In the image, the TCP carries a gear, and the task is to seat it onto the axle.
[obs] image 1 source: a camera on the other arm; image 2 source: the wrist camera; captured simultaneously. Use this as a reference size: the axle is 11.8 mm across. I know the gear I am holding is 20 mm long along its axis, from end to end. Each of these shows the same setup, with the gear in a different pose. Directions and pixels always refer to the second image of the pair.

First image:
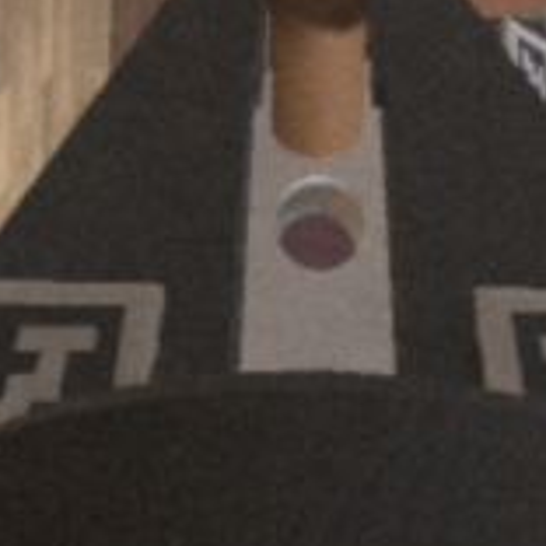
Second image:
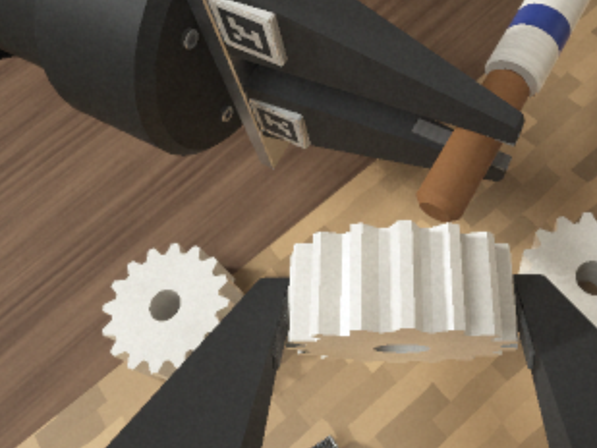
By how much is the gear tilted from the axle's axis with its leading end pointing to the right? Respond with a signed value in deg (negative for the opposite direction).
-30.1
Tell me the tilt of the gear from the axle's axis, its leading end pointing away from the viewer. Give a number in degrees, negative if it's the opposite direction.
3.2
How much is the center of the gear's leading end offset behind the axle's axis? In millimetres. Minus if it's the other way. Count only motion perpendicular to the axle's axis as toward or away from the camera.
0
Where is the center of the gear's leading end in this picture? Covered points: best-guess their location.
[399, 257]
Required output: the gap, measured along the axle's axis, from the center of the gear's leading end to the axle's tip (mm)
14

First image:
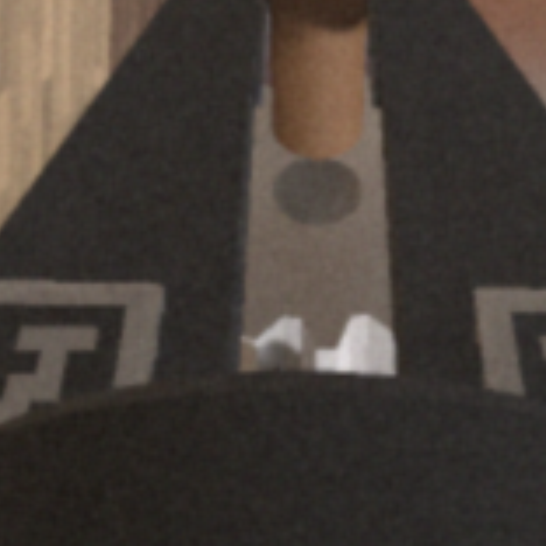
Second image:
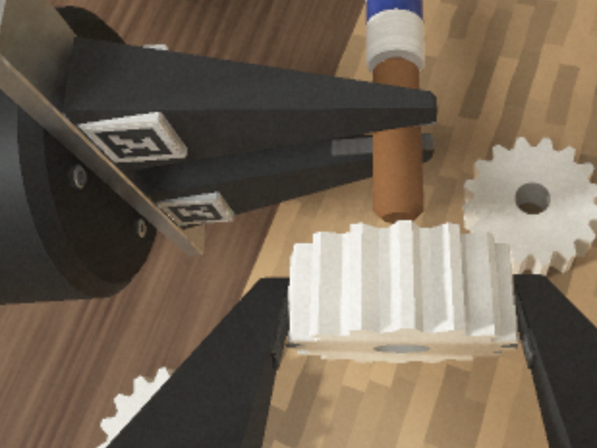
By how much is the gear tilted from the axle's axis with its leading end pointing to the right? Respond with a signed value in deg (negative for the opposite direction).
0.0
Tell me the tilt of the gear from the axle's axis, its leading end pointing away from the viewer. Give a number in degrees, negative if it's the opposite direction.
0.0
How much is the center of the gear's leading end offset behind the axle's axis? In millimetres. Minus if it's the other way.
0
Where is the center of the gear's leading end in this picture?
[399, 257]
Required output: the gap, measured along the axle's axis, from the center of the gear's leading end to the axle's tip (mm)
9

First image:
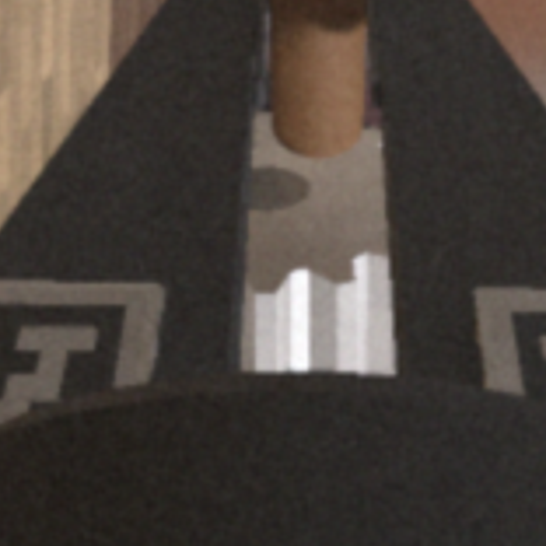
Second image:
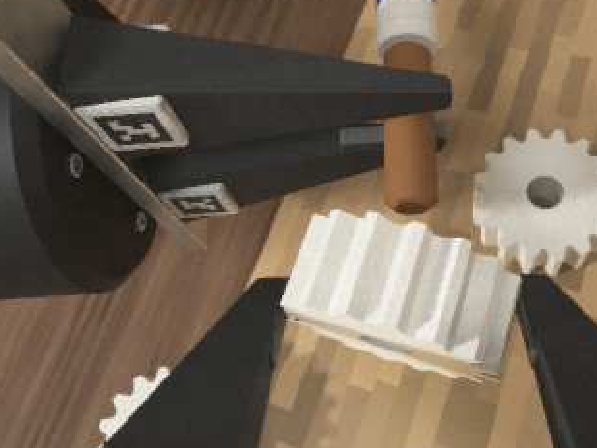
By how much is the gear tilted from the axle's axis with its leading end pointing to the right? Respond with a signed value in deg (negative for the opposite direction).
17.6
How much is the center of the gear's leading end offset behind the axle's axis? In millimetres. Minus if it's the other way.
7
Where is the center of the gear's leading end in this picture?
[412, 257]
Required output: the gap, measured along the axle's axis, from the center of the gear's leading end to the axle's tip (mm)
9

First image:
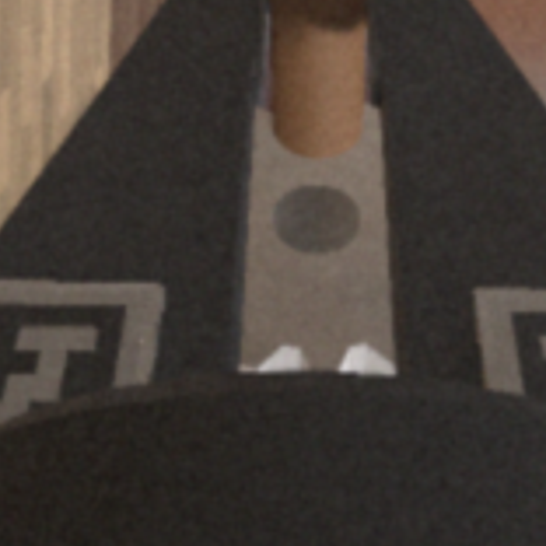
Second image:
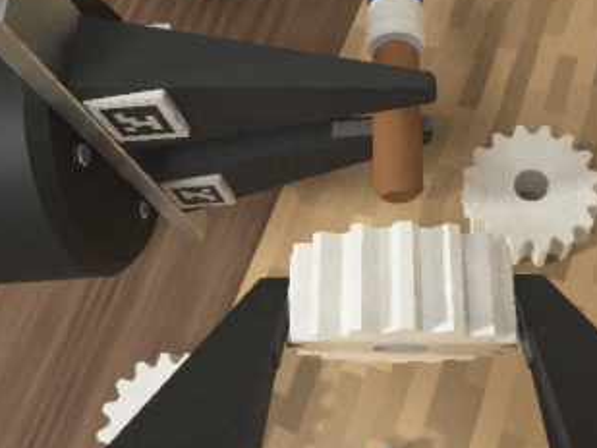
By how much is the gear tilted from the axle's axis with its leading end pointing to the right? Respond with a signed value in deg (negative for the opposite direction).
0.0
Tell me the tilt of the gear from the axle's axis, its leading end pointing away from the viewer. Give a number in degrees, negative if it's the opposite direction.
-0.1
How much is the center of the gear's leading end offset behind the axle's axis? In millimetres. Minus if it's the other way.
0
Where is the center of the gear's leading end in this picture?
[399, 257]
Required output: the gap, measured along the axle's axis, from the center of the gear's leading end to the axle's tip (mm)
15

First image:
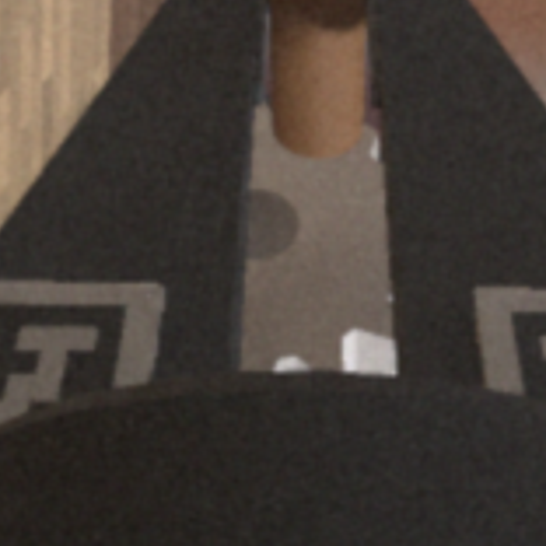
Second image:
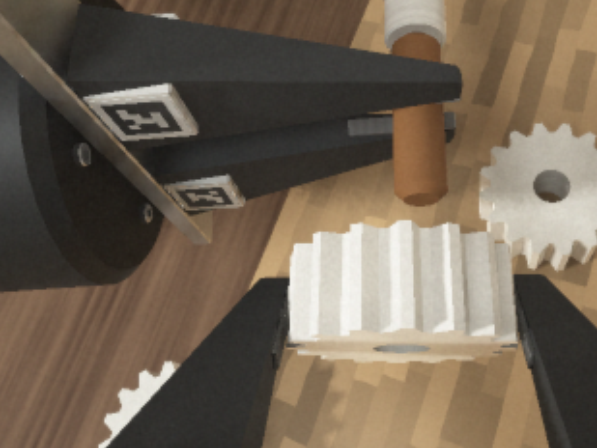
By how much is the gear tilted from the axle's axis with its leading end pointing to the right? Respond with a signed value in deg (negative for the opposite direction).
0.0
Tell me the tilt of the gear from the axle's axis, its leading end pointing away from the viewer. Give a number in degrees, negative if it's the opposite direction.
0.0
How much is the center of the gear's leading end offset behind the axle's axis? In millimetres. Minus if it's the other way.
8
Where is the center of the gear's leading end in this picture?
[399, 257]
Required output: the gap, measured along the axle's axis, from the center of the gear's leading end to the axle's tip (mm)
10

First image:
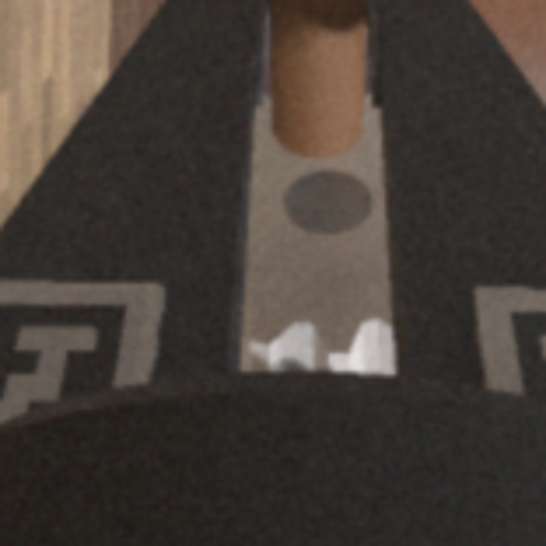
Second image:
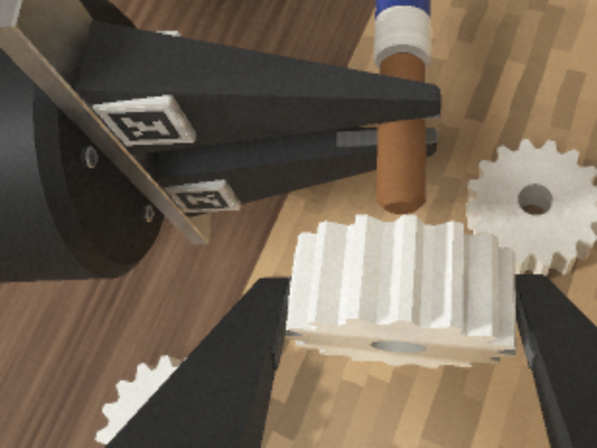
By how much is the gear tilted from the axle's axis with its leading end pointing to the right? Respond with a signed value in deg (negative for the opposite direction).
2.7
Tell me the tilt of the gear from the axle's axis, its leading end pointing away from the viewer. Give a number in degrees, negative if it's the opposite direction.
1.4
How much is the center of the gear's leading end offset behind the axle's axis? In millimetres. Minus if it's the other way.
-1
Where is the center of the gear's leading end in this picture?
[403, 256]
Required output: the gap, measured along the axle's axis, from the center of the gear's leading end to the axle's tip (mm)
12
